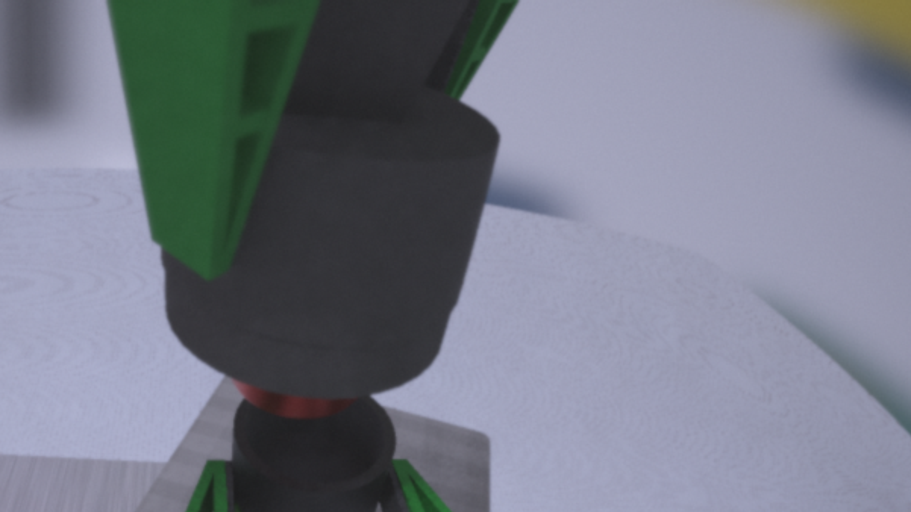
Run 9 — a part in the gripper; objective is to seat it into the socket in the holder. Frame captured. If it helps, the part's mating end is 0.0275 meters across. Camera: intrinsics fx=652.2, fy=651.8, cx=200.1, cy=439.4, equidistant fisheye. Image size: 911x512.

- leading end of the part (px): (296, 373)
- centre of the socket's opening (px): (315, 428)
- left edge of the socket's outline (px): (246, 417)
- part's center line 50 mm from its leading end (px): (327, 130)
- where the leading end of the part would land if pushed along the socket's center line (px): (289, 424)
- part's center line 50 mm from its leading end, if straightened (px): (323, 132)
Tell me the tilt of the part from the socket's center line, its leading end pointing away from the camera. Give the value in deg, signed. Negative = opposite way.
-1.1
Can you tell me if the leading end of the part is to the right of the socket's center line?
no
